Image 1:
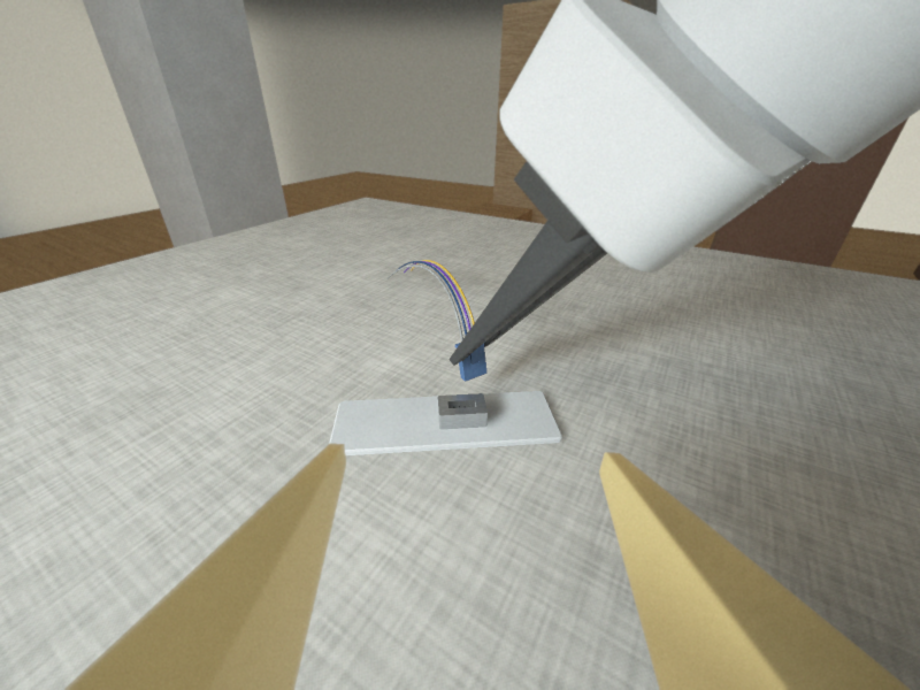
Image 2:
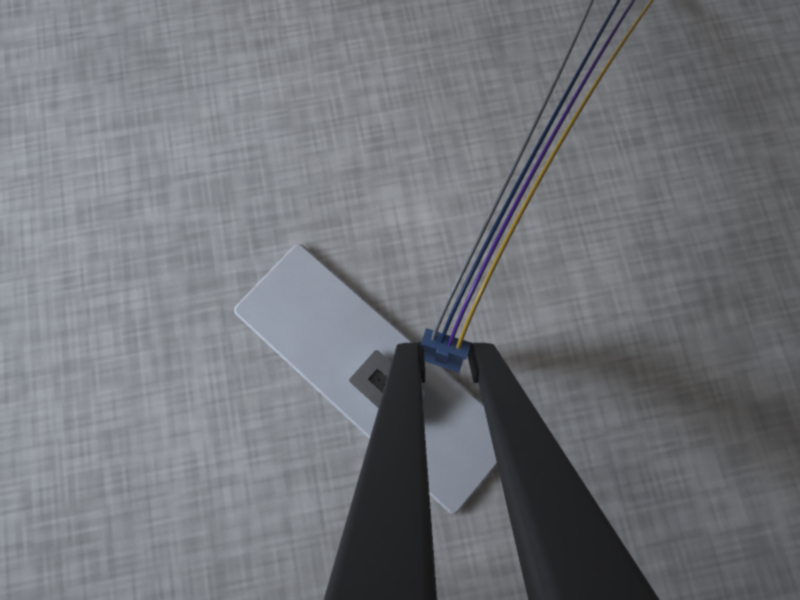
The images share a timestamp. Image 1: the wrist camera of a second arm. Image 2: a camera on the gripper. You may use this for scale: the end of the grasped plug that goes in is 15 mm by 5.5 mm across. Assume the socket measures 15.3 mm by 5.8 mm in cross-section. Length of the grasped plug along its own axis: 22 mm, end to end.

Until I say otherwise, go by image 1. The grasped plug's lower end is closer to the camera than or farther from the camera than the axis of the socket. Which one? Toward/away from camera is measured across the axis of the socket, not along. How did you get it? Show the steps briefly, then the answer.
Leading end at (474, 375), socket at (462, 404)
Gap along the axis ≈ 2.5 mm
Pushed straight in, it lands at (473, 379)
Its miss has a component of 25.1 px farther from the camera
Scale that way ≈ 1.1 px/mm
Offset = 25.1 / 1.1 = 22.8 mm
So: Farther
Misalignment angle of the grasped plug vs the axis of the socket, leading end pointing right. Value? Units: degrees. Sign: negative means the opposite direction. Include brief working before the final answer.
Leading end at (474, 375)
10 mm back along its center line: (472, 361)
If it were straight, that would be at (474, 361)
The difference has a component of 2.4 px left
At about 1.73 px/mm, that's 2.4 / 1.73 = 1.4 mm
Its back end leans asin(1.4 / 10) = 8° that way, so its leading end points right
So: 8
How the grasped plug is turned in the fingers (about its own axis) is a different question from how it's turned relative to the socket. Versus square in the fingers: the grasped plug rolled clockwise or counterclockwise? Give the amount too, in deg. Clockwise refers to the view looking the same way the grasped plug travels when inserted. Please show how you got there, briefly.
Across its leading end, its midline runs from (463, 380) to (484, 371)
Square in the fingers, that would run from (465, 381) to (482, 370)
So it's rolled about 19° clockwise
So: Clockwise, 19°
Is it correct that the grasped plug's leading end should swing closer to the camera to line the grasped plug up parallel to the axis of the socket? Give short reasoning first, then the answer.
If it were straight, the grasped plug would be seen about 54° from end-on
It's seen about 60° from end-on
Its back end leans 60 - 54 = 6° farther from the camera, so its leading end points closer to the camera
So: No
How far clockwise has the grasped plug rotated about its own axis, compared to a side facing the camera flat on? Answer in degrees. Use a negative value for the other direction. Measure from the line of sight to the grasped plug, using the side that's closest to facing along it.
-26
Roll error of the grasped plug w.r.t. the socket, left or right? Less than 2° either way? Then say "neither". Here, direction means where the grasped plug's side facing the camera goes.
Right
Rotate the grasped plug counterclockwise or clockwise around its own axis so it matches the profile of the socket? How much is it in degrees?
Clockwise, 22°
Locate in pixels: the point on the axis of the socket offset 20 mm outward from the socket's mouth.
(462, 374)
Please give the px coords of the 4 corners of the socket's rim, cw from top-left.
(447, 401), (475, 399), (476, 406), (448, 408)
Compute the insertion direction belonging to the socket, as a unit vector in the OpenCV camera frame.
[0.00, 0.85, 0.52]
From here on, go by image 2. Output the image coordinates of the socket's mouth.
(387, 386)
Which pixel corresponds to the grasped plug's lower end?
(442, 360)
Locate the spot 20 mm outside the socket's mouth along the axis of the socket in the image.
(385, 384)
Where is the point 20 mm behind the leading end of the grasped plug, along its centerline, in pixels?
(445, 345)
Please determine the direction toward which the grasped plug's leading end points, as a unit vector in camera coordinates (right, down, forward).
[0.02, 0.37, 0.93]
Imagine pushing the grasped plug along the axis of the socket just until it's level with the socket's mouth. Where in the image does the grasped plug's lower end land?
(442, 360)
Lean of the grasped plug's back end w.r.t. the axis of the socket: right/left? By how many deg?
Left, 1°
